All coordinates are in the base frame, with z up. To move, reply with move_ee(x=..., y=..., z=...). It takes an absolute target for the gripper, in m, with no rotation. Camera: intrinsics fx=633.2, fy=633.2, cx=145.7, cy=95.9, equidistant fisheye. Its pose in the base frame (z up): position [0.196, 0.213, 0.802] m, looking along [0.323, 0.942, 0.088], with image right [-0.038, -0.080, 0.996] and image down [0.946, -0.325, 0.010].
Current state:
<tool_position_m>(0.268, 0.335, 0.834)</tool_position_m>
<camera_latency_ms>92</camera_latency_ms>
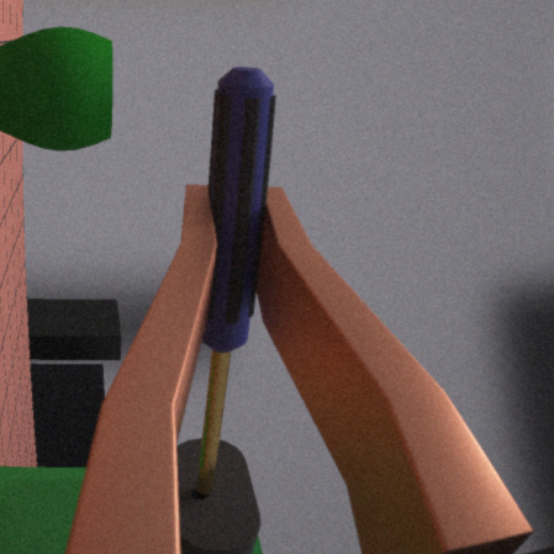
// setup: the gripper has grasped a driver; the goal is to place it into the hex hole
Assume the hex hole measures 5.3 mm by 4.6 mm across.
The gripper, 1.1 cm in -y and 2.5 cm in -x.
move_ee(x=0.243, y=0.324, z=0.834)

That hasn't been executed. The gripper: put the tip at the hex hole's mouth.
move_ee(x=0.269, y=0.335, z=0.833)
